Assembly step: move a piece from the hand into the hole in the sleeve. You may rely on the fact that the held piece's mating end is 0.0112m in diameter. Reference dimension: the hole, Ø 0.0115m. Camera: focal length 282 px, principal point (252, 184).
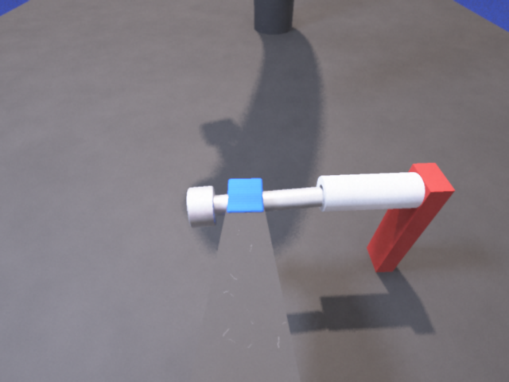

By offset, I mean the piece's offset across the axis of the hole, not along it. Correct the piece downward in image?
No
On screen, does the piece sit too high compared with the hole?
No
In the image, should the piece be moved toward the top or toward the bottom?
Top
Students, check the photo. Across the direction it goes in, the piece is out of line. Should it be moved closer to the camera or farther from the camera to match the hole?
Farther
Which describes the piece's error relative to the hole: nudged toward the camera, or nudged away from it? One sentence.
It's nudged toward the camera.
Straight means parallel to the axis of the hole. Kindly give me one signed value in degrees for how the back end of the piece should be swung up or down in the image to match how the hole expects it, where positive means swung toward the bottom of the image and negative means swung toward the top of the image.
-2°
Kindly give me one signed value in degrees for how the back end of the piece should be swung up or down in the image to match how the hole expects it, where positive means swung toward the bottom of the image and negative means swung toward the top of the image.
-2°
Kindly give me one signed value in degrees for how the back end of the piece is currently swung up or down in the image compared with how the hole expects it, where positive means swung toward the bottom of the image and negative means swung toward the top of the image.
+2°
